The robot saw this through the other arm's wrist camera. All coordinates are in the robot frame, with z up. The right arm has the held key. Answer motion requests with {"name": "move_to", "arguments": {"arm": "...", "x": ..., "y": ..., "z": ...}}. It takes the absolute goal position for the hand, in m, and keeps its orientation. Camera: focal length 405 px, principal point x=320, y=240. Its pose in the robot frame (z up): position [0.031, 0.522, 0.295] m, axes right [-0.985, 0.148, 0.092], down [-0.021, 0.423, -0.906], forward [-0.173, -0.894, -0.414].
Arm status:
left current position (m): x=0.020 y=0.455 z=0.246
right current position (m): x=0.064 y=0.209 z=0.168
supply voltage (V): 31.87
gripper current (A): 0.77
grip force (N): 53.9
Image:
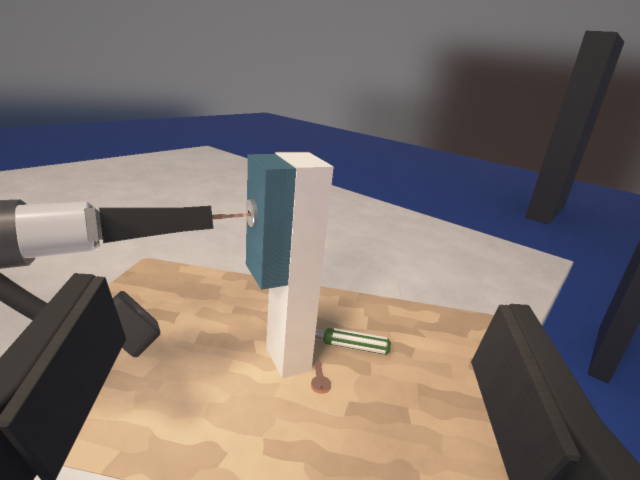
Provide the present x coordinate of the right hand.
0.064
